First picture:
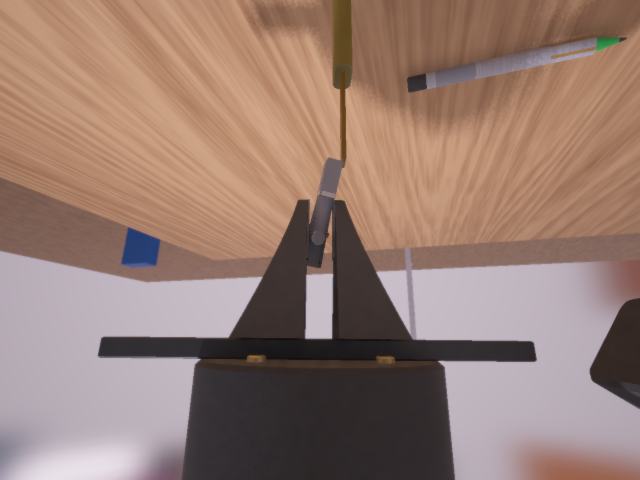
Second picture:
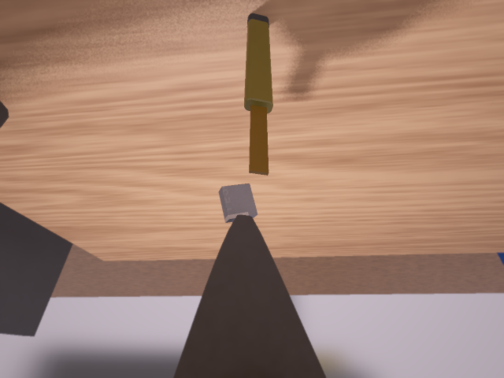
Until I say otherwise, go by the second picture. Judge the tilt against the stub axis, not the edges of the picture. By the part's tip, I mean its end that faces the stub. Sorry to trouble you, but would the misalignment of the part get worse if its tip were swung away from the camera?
No

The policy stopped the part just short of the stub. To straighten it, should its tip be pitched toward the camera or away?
Its tip should be pitched away from the camera.

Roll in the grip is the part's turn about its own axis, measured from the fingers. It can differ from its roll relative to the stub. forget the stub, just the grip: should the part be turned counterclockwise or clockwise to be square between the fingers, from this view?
counterclockwise

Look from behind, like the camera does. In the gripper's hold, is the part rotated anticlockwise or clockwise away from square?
It's rotated clockwise by 4 degrees.

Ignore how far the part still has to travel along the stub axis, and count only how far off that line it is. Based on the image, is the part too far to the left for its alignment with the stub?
Yes

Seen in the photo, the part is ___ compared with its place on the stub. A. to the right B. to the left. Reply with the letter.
B

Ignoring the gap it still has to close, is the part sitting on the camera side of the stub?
No

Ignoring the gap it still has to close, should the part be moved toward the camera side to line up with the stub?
Yes

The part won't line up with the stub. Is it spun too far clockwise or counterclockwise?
It's spun 6° too far clockwise.

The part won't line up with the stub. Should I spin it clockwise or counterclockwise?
Spin it 6° counterclockwise.

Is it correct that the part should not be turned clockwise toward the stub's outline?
Yes

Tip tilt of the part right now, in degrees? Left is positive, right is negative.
+15°

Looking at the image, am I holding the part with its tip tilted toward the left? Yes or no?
Yes
